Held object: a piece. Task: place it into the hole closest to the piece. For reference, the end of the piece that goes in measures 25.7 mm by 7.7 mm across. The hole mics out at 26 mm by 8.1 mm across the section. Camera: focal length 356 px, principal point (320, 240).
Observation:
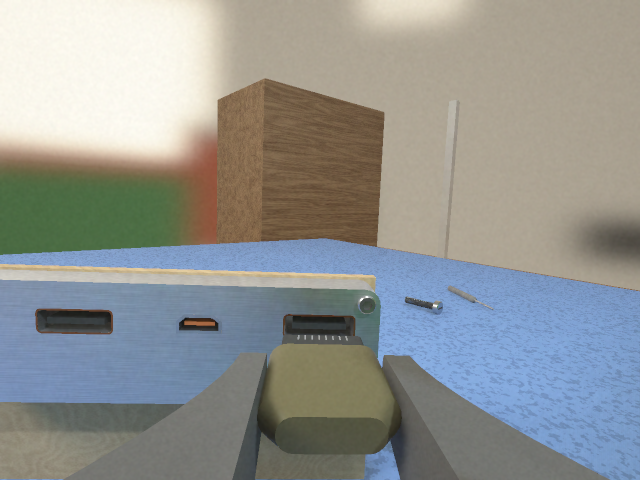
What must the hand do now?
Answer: It's lined up and straight, so slide it straight in.
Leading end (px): (321, 346)
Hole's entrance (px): (319, 326)
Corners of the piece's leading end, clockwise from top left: (282, 334), (361, 335), (360, 358), (282, 356)
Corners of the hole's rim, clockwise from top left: (285, 315), (354, 317), (353, 337), (284, 336)
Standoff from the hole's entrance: 17.8 mm
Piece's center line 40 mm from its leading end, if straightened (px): (331, 422)
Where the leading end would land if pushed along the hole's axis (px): (319, 326)
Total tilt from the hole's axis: 0.2°
